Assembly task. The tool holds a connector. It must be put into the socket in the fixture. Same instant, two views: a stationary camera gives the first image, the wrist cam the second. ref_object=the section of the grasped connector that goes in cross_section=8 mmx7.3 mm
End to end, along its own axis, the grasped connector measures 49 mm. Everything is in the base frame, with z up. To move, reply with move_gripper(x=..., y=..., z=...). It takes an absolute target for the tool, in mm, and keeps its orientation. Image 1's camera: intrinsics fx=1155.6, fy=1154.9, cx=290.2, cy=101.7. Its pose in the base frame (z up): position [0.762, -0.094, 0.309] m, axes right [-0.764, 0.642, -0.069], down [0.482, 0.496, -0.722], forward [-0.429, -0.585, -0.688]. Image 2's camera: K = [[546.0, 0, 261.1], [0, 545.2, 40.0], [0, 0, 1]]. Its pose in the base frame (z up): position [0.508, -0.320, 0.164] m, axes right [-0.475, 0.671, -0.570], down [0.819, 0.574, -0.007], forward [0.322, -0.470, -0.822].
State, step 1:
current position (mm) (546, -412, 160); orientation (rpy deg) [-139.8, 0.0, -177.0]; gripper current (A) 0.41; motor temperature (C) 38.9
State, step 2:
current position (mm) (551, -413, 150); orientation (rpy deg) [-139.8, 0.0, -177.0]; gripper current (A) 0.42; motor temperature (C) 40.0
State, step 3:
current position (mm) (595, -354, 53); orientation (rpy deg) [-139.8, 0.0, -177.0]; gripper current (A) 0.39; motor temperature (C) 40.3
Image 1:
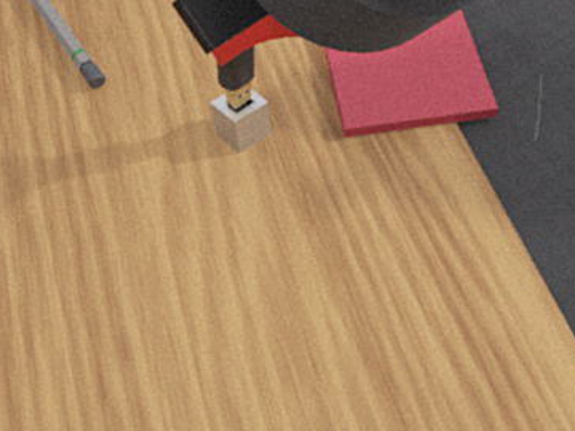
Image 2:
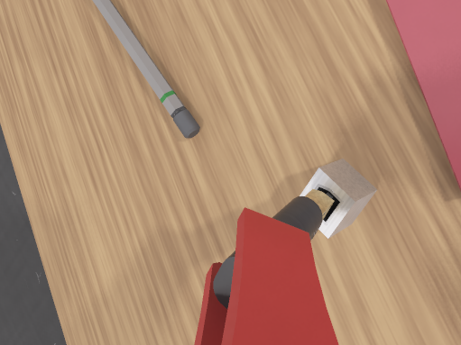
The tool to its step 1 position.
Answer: move_gripper(x=546, y=-412, z=160)
